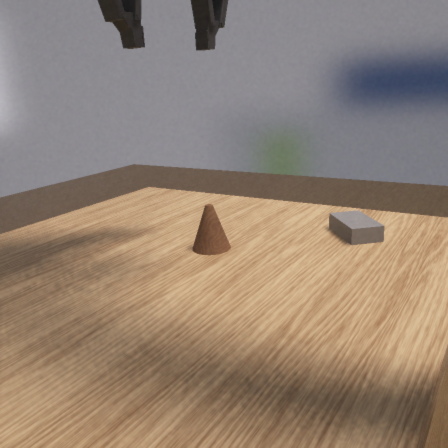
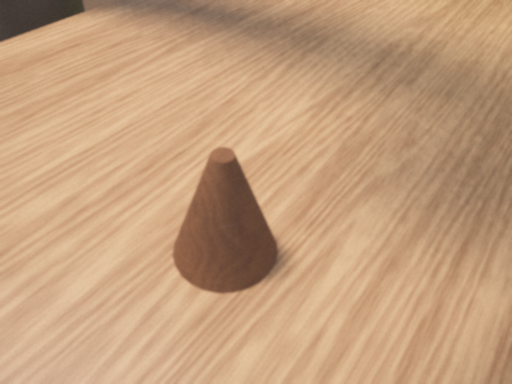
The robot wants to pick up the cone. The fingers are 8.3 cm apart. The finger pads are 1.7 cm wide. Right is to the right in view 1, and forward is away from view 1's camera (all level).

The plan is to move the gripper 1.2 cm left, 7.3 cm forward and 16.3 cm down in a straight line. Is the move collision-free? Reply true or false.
true
